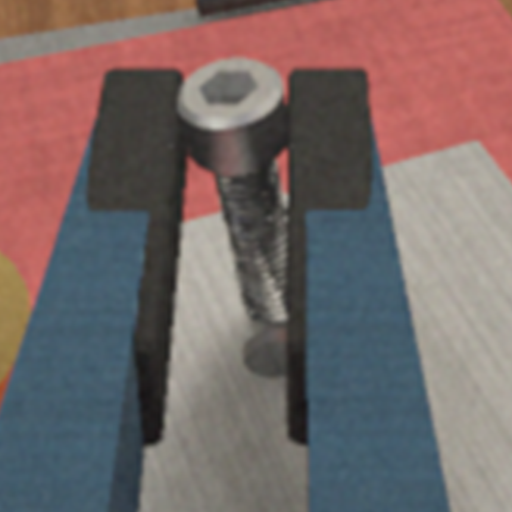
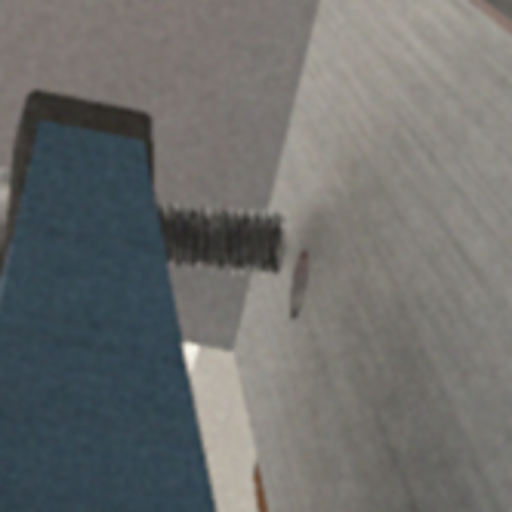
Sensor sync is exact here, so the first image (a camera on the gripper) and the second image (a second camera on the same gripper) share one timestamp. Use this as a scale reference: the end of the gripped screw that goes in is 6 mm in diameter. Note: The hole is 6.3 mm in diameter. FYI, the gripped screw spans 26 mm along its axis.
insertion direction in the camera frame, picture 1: [0.04, 0.86, 0.51]
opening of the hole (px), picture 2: [298, 284]
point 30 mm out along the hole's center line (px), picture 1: [253, 88]
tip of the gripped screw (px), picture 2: [280, 244]
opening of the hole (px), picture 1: [275, 352]
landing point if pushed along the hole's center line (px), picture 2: [295, 247]
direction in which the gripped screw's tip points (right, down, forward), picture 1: [0.13, 0.83, 0.55]
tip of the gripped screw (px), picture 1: [273, 302]
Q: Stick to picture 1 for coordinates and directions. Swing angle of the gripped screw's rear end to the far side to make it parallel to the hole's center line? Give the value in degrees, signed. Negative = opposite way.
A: 2
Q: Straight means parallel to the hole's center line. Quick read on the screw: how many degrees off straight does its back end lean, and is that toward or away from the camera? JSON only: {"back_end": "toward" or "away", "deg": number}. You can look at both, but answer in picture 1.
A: {"back_end": "toward", "deg": 2}
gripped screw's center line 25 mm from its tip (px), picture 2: [3, 219]
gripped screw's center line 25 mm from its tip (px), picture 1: [230, 98]
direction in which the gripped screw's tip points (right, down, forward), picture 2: [0.99, 0.10, 0.08]
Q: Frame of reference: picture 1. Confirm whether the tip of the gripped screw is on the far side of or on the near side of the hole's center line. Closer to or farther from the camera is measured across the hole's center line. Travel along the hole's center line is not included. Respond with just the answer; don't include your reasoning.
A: far side
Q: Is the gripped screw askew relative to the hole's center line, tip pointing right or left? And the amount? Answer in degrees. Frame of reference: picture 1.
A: right, 5°
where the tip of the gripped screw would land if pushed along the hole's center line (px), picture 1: [274, 313]
